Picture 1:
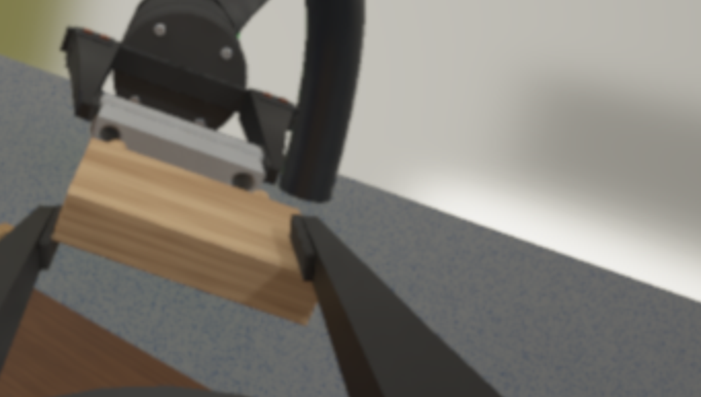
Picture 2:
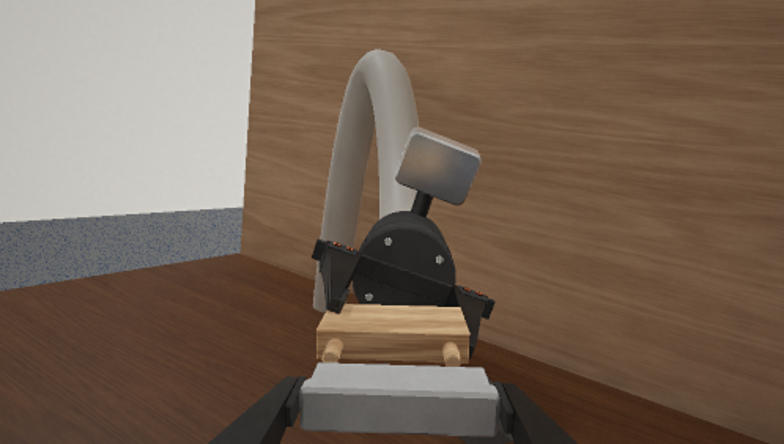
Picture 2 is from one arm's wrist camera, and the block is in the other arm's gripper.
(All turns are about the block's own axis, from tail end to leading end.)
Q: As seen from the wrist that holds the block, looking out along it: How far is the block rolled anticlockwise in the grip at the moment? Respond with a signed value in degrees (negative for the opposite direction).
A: -18
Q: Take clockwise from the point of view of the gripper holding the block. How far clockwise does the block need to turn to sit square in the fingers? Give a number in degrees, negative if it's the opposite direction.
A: -18
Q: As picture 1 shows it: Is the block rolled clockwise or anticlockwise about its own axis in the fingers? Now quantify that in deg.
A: 18° clockwise
